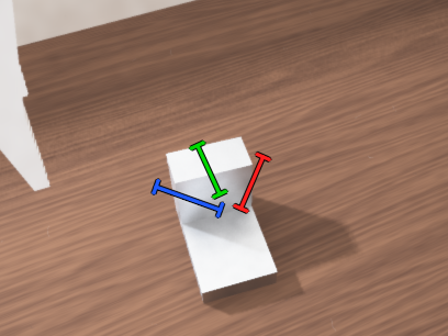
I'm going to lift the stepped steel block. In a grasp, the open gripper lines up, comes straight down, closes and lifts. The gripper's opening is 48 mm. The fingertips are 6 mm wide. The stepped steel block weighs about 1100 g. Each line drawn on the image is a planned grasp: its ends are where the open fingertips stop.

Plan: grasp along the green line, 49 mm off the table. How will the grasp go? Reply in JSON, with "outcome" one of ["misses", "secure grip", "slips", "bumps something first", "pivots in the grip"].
{"outcome": "secure grip"}
